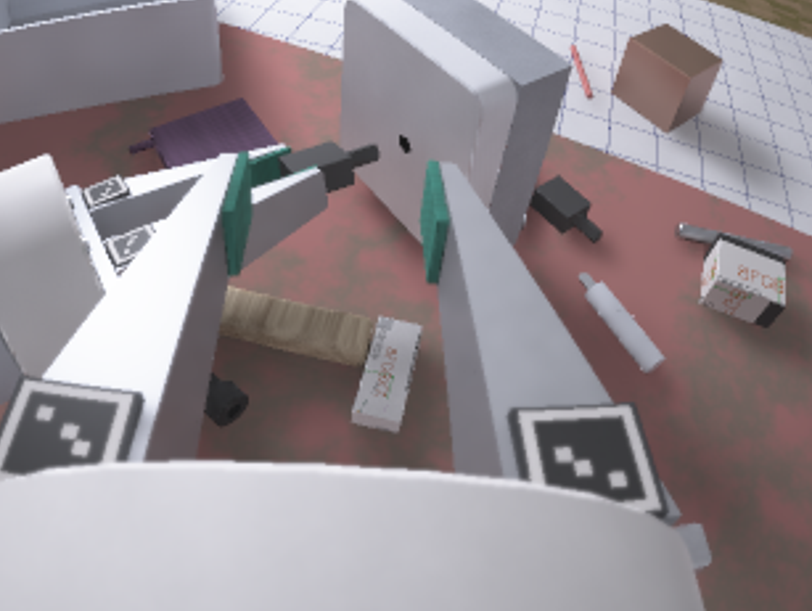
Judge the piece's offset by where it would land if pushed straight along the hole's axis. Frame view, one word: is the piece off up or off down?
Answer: up

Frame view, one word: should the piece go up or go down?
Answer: down

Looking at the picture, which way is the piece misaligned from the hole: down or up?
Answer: Up

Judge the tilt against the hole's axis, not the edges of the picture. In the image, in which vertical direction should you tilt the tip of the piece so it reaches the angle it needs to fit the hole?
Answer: Up
